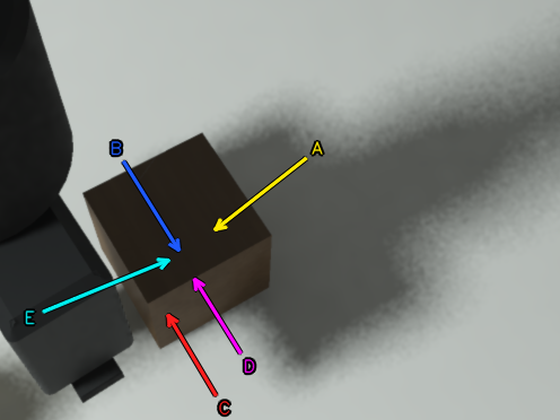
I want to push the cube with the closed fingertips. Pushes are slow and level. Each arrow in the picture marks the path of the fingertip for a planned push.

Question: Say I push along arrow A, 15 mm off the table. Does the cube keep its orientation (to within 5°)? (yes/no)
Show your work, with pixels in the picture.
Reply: The push goes from (305, 158) to (215, 229).
In the picture, it goes mostly left.
The center of mass is at (180, 242). Projected to the push's height, it's at (182, 255).
The push's line passes through the center of mass.
Pushing left, through the center of mass, slides it with almost no turn.
Answer: yes
